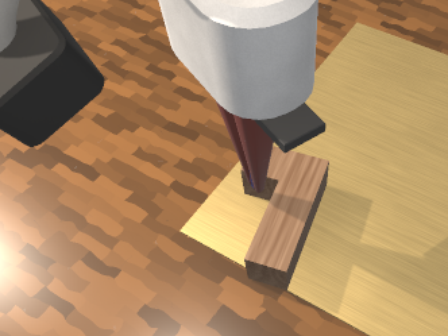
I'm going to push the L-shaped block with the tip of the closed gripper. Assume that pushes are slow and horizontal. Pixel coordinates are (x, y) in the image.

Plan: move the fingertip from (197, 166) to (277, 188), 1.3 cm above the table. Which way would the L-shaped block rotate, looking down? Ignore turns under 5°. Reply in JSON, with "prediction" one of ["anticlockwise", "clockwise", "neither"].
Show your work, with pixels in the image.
In the image, it goes mostly right.
The center of mass is at (284, 207).
The push's line passes above the center of mass.
Pushing right, above the center of mass, turns it clockwise.
Answer: {"prediction": "clockwise"}
